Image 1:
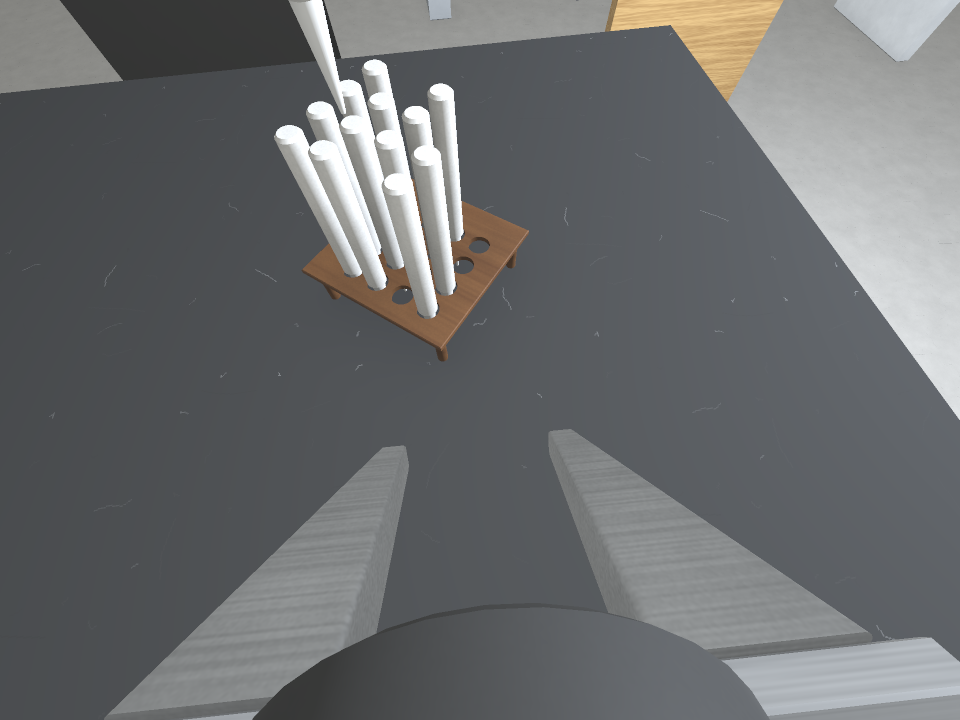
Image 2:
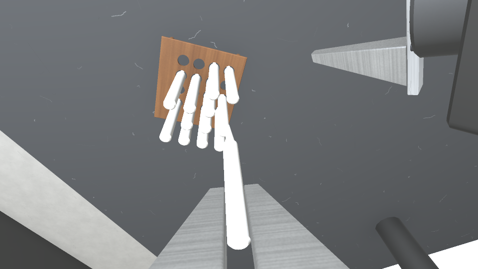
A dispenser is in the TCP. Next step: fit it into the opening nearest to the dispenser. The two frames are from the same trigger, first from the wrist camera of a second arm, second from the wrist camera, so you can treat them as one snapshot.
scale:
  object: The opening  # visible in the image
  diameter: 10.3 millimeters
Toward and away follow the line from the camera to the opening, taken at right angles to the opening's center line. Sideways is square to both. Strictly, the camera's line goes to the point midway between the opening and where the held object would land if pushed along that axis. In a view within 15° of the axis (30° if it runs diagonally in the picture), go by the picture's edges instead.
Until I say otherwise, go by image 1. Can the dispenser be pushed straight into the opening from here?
Yes. It's lined up and straight, so slide it straight in.
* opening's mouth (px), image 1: [402, 294]
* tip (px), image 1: [343, 112]
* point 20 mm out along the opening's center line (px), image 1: [392, 265]
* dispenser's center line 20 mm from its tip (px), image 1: [310, 13]
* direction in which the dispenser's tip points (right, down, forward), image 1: [0.02, 0.43, 0.90]
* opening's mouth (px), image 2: [225, 85]
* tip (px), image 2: [228, 125]
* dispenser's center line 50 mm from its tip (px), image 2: [232, 175]
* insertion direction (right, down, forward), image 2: [-0.07, -0.53, 0.85]
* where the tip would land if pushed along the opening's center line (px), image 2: [225, 85]
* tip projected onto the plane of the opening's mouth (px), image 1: [403, 294]
